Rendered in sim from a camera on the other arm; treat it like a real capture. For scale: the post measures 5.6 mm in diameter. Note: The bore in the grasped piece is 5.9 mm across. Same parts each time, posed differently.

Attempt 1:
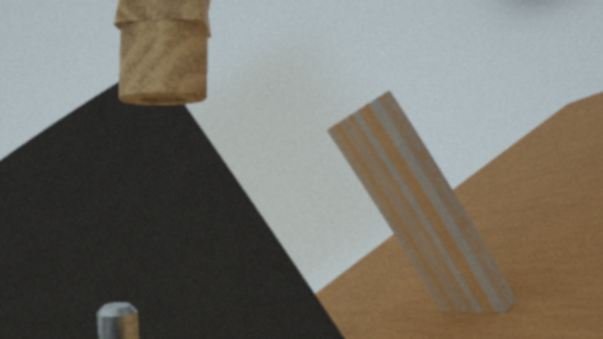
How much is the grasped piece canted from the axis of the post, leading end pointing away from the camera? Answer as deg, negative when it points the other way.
-2
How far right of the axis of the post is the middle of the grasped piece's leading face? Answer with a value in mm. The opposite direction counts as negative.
7
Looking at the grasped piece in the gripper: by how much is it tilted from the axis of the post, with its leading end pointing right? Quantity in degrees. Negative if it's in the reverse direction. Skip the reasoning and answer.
-1
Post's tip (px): (116, 305)
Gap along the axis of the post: 27 mm

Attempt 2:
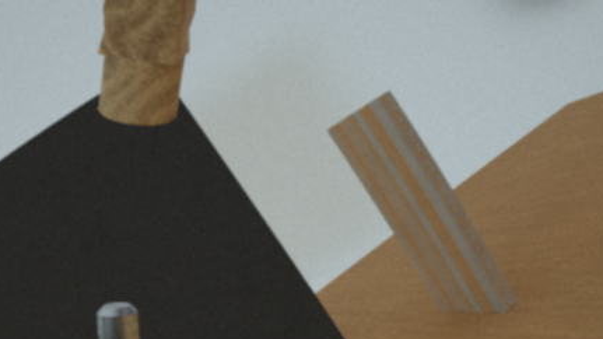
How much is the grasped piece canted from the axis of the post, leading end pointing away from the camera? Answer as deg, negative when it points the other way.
22
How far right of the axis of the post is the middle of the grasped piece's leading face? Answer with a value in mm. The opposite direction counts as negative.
4
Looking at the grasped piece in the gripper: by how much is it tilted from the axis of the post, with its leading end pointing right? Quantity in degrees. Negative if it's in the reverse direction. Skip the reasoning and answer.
-6
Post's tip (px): (116, 305)
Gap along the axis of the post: 26 mm

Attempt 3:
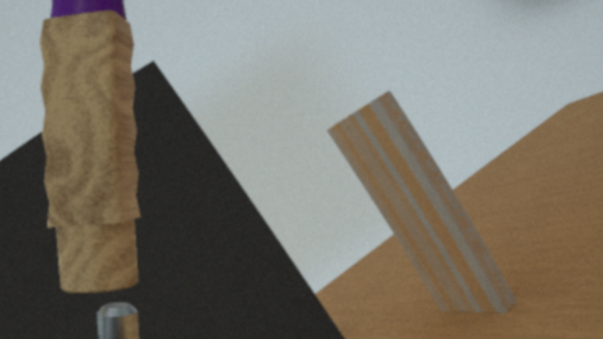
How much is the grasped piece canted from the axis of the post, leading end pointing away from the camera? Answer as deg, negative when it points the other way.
-1
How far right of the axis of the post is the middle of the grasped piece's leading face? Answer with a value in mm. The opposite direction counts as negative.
-2
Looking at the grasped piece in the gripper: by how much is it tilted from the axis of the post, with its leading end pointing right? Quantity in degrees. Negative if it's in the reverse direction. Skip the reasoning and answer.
1
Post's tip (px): (116, 305)
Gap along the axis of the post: 2 mm
